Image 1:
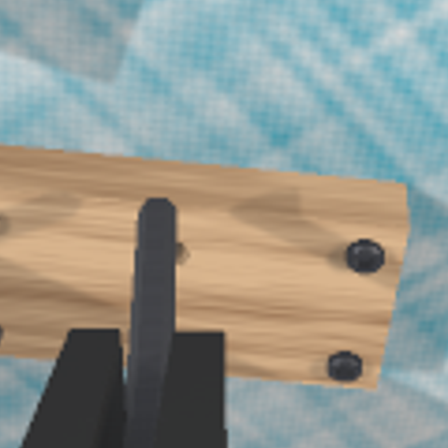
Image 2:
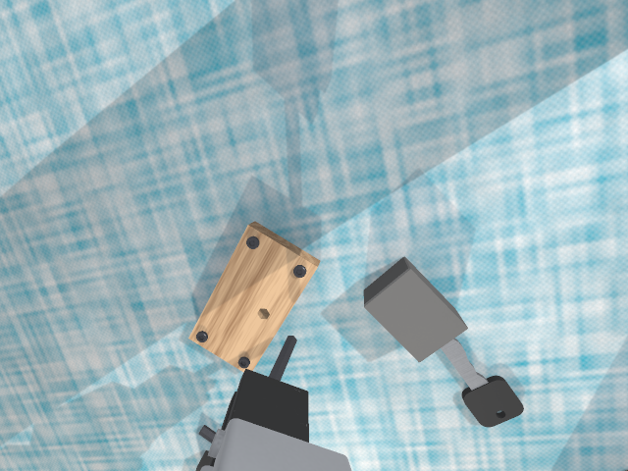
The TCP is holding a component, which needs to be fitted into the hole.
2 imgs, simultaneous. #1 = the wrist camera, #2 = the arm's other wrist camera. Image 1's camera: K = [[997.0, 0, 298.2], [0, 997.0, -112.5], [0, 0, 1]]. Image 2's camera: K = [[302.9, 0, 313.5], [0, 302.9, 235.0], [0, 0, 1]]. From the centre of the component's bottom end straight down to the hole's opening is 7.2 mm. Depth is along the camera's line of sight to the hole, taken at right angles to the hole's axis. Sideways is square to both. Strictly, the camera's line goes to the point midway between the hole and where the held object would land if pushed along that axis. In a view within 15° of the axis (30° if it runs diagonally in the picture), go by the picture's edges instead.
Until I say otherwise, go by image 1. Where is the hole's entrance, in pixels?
[170, 255]

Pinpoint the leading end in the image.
[157, 208]

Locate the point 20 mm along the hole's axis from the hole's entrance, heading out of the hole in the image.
[148, 383]

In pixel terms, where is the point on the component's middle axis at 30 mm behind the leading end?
[147, 434]

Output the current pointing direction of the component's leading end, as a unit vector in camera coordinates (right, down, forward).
[-0.09, -0.48, 0.88]

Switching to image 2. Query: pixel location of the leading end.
[291, 339]

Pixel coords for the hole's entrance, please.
[263, 314]

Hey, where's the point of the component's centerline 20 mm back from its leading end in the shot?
[276, 374]

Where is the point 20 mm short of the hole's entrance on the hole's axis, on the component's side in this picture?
[247, 339]

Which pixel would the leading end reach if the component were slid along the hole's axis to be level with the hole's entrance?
[295, 330]

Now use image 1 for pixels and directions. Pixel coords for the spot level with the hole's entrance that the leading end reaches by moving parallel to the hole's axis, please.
[165, 168]

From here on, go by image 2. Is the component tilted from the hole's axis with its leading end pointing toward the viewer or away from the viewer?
toward

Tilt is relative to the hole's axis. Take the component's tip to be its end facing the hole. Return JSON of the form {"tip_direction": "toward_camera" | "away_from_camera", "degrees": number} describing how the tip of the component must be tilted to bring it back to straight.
{"tip_direction": "away_from_camera", "degrees": 7}

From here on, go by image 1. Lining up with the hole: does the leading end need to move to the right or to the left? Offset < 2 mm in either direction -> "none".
right

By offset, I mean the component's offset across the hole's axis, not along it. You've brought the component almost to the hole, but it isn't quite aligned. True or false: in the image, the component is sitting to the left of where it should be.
True
